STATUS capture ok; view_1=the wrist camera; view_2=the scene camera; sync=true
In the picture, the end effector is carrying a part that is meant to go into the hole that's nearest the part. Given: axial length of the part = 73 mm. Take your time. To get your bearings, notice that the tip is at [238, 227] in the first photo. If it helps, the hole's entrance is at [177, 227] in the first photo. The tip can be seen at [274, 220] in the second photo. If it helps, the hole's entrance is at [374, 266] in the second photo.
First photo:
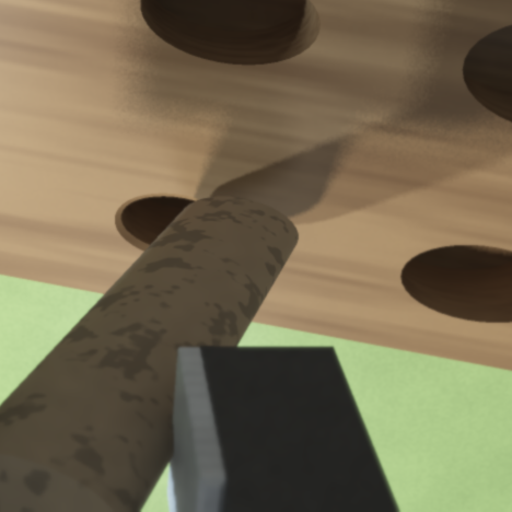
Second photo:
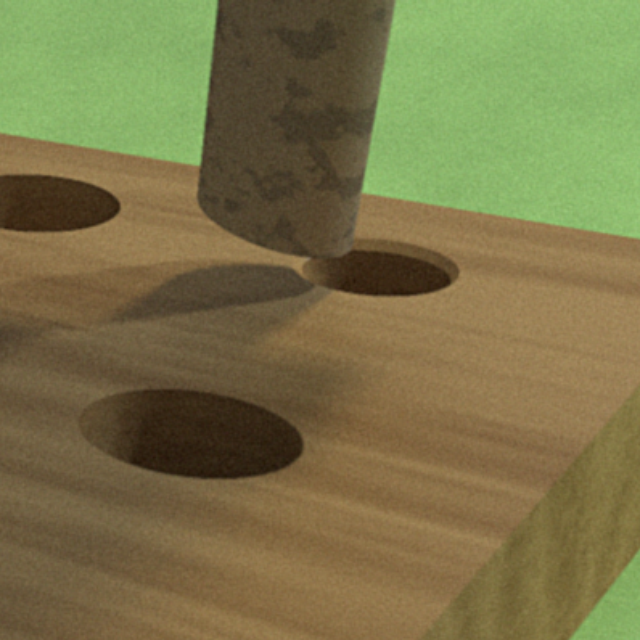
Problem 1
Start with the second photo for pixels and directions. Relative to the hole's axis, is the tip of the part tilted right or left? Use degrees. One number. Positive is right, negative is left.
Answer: -13.6
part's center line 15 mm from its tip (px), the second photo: [289, 110]
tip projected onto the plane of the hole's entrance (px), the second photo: [283, 279]
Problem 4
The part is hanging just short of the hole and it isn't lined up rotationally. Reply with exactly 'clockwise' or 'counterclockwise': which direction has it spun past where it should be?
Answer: counterclockwise
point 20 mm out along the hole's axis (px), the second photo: [351, 102]
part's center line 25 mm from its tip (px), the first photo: [189, 292]
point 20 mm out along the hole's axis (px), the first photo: [177, 292]
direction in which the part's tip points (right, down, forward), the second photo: [-0.11, 0.71, 0.70]
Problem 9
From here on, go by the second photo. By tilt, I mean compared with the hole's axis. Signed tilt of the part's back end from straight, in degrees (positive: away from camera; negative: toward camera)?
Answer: -14.1°
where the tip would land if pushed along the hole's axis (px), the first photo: [235, 205]
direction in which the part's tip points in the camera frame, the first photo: [0.41, -0.36, 0.84]
